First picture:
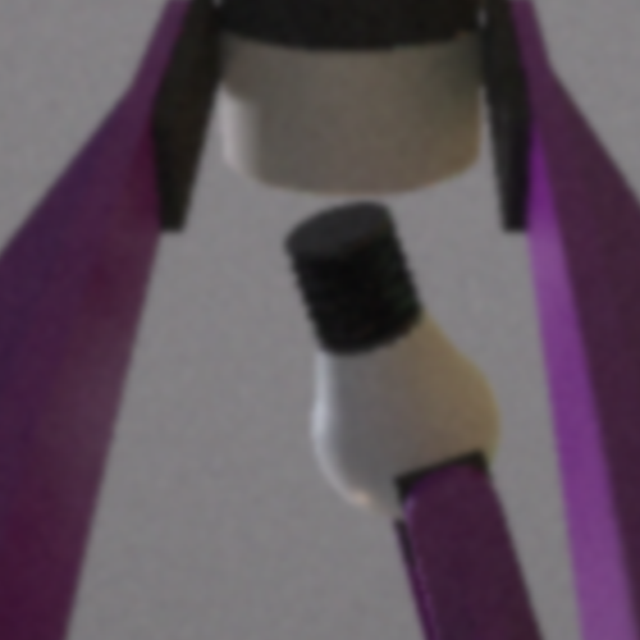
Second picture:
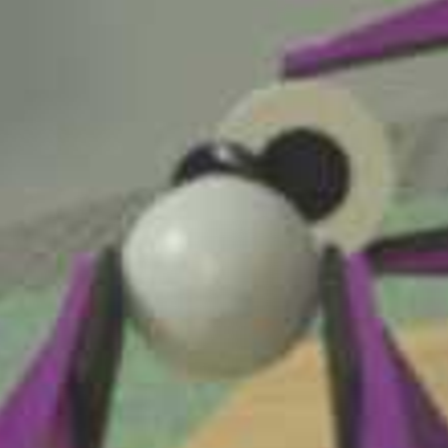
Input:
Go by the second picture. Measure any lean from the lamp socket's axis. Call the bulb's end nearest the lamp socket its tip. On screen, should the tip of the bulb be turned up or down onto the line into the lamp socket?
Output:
down
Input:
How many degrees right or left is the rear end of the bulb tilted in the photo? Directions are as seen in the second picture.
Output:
3° right.
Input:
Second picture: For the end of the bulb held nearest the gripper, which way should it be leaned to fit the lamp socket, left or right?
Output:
left
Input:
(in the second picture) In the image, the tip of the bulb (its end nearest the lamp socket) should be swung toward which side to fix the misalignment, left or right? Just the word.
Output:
right
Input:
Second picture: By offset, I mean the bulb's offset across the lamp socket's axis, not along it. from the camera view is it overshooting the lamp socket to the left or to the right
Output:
to the left
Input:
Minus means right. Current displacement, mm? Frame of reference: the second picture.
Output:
11 mm
